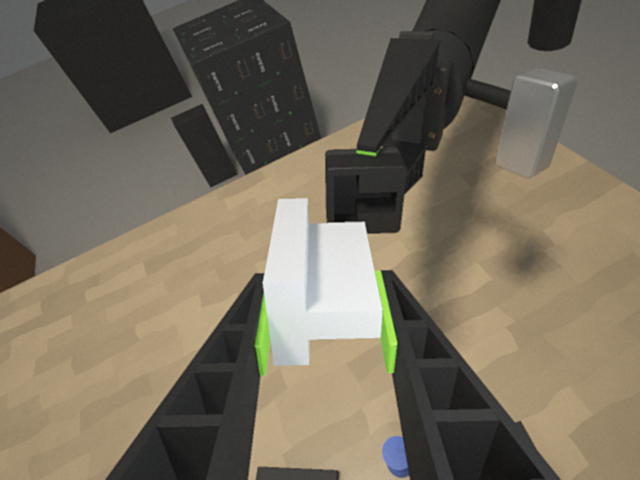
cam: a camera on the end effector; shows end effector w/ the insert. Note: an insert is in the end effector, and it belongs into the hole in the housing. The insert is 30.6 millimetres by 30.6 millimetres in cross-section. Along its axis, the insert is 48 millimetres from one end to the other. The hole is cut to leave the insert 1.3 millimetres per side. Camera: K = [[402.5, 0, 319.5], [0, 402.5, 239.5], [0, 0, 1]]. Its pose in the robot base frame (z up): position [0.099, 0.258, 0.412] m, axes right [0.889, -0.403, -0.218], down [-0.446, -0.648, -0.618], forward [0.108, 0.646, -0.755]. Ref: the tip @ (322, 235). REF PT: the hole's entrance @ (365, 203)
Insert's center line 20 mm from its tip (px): (323, 266)
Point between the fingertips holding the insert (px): (324, 285)
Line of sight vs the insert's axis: 31°
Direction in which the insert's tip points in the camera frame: [-0.01, -0.53, 0.85]
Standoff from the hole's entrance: 63 mm
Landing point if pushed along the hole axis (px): (319, 162)
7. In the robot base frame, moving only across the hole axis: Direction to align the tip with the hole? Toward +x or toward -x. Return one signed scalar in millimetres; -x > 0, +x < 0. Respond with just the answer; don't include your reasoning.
-15
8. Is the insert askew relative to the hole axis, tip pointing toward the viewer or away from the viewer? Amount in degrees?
4° away
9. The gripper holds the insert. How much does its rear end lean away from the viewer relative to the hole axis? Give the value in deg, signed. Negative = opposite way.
-4
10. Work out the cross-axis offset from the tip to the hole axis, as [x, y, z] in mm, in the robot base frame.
[14.6, -12.8, -27.8]
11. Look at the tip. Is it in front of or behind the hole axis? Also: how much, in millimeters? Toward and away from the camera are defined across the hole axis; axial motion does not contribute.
27 mm in front
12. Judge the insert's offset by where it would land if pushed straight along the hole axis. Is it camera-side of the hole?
Yes.
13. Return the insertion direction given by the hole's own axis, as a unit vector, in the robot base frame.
[0.33, 0.91, -0.24]
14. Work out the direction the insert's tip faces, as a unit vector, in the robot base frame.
[0.32, 0.89, -0.31]
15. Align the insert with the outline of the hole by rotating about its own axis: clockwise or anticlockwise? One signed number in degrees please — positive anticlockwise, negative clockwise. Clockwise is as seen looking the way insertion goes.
0
